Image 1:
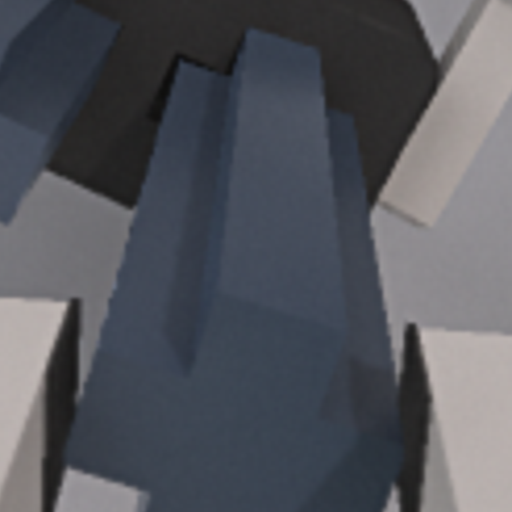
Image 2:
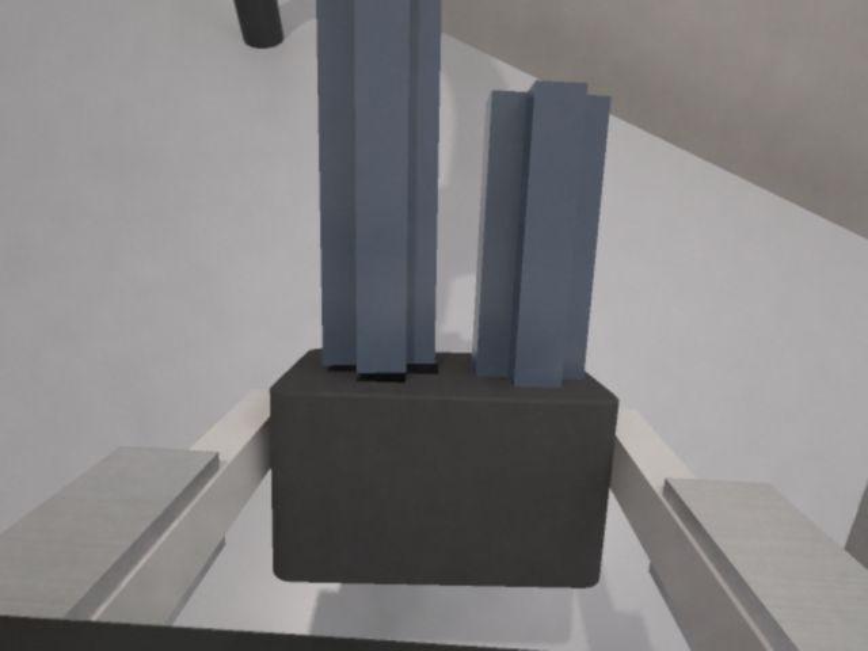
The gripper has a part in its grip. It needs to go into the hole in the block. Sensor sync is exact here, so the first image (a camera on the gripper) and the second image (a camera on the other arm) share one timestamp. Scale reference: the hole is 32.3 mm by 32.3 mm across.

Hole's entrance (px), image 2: [385, 367]
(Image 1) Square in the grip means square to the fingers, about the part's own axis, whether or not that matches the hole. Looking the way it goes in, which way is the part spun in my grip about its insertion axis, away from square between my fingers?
Clockwise
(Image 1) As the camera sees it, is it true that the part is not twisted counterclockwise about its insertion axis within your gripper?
Yes
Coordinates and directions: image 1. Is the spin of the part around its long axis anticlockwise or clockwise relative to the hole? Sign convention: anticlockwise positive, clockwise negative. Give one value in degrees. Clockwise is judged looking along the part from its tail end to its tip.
8
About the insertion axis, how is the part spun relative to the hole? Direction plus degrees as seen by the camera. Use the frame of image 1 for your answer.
CCW 8°
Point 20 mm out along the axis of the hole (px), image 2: [386, 301]
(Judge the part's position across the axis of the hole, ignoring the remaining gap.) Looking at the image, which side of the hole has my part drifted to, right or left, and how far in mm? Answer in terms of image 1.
Right, 2.5 mm
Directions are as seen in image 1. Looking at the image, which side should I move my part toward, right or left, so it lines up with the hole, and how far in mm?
Left, 2.5 mm
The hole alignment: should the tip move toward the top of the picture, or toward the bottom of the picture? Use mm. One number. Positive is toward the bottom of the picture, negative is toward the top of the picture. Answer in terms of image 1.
0.9
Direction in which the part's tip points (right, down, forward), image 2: [-0.02, 0.99, 0.15]
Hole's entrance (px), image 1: [241, 123]
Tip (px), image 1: [255, 122]
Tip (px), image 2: [378, 359]
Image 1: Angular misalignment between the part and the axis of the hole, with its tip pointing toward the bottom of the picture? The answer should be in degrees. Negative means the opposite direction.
-1
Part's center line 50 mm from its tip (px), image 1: [249, 215]
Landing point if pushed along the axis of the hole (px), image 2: [378, 368]
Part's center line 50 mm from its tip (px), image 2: [378, 186]
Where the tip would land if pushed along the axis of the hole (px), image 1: [255, 118]
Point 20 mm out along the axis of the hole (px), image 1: [237, 152]
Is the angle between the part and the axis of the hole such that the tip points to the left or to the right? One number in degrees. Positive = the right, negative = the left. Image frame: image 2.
1
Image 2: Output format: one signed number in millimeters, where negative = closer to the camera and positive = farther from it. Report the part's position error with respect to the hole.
-1.7
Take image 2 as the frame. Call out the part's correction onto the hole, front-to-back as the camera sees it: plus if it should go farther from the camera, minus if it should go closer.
+1.7 mm
